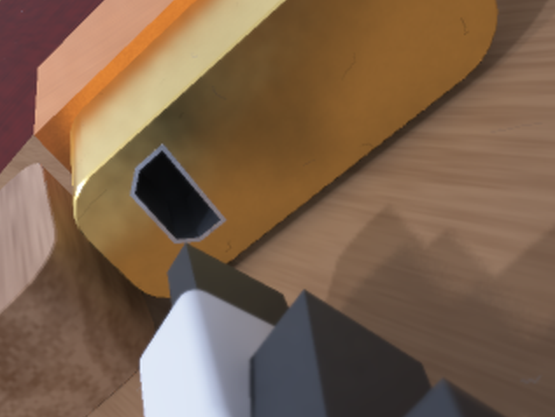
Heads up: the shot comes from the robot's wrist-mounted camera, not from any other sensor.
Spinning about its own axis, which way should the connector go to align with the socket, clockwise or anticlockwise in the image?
It should go clockwise.
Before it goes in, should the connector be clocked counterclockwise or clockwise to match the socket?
clockwise
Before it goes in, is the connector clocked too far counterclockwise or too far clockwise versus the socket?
counterclockwise
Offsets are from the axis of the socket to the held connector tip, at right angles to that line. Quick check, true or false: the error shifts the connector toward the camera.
True
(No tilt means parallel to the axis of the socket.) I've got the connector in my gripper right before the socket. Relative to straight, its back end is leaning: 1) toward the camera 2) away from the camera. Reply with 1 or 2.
1
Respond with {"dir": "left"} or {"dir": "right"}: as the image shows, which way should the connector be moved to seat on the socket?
{"dir": "left"}
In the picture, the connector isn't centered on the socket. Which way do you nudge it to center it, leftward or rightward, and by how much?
Leftward, 2.6 mm
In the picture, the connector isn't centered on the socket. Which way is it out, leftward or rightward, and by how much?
Rightward, 2.6 mm
